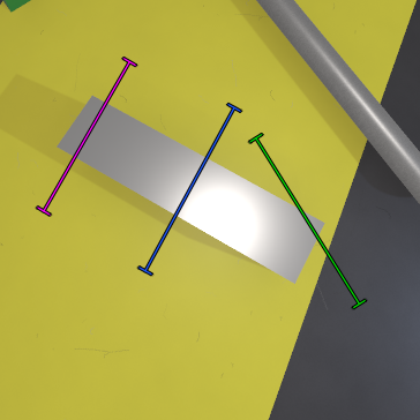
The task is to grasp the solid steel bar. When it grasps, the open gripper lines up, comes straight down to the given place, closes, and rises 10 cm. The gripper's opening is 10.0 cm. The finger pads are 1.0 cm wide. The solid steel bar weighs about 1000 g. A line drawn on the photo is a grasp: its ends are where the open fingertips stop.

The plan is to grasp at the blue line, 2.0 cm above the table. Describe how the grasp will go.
It's held firmly, and lifts cleanly.
